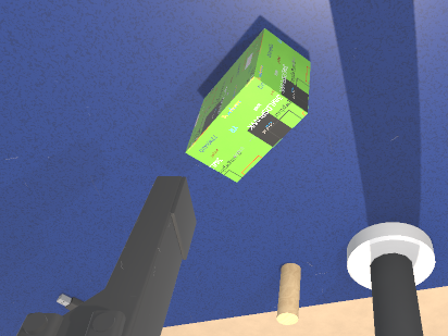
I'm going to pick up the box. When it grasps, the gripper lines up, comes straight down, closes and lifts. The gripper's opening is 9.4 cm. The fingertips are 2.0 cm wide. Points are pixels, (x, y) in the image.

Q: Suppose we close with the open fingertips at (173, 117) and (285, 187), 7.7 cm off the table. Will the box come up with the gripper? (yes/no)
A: no
